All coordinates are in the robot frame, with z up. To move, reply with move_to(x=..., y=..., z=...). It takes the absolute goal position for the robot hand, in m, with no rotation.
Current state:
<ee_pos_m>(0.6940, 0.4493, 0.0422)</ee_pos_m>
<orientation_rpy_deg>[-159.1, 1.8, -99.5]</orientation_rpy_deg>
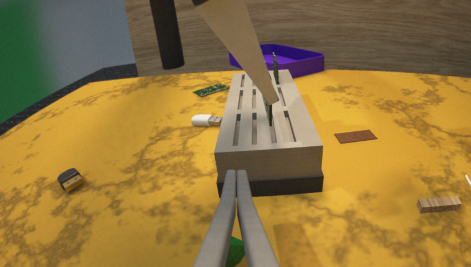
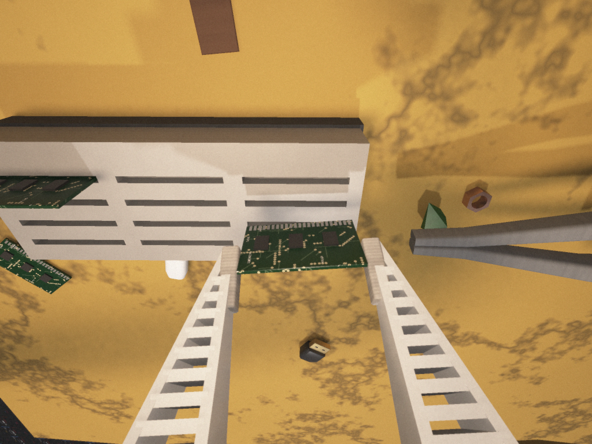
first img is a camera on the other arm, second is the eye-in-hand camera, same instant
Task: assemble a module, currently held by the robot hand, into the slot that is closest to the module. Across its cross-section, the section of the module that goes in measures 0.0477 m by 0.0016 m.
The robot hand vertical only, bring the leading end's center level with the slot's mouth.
move_to(x=0.6940, y=0.4493, z=0.0292)
